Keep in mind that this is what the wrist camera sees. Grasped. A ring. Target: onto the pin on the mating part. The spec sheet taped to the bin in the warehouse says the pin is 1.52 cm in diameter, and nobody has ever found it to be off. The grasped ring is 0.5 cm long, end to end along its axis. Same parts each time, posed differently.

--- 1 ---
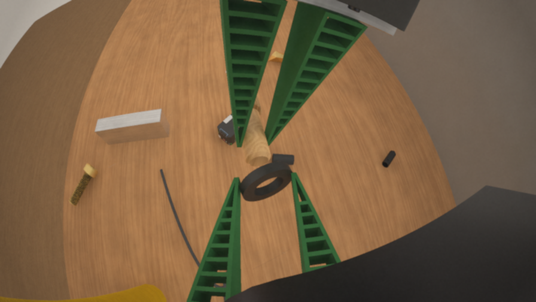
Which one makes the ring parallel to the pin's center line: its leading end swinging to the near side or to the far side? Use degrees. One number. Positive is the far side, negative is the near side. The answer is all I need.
-1
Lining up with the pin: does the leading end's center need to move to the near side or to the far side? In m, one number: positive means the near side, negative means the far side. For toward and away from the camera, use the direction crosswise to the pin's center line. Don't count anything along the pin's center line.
+0.0008
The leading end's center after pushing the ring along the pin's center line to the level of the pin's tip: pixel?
(260, 161)

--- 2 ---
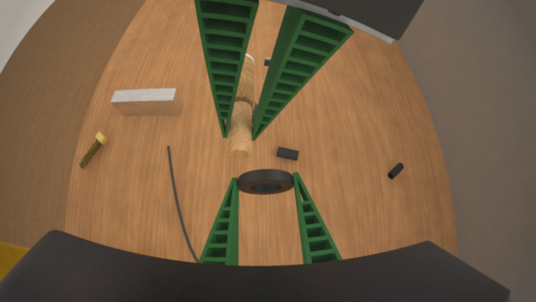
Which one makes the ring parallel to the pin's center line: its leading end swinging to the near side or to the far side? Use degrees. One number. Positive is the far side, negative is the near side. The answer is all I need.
+4
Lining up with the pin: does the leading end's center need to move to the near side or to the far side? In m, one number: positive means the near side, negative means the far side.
-0.0018
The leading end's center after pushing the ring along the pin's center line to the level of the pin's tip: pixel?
(264, 152)
